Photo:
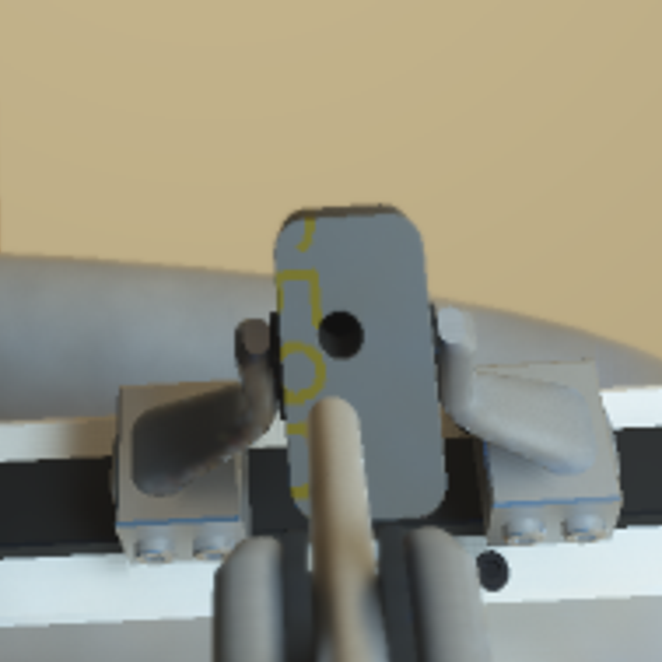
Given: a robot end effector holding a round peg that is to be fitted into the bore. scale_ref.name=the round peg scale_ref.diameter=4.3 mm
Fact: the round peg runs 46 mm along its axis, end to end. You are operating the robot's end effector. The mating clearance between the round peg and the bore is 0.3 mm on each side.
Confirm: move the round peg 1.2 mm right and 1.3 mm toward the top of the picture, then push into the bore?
No. Swing the round peg's back end 11 degrees toward the top of the picture, pivoting on its tip. Then make that move, and slide it straight in.
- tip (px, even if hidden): (332, 421)
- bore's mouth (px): (340, 335)
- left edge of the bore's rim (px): (317, 335)
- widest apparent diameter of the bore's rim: 49 px
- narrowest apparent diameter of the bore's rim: 45 px
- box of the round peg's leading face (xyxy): [314, 402, 350, 440]
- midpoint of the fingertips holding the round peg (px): (342, 553)
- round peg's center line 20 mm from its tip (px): (341, 535)
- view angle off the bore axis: 7 degrees

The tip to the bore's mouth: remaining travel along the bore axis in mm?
Hard to tell from nearly end-on: roughly 27 to 45 mm. A look from the side would help.
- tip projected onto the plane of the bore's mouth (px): (329, 348)
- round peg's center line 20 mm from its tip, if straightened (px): (334, 477)
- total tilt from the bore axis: 11 degrees
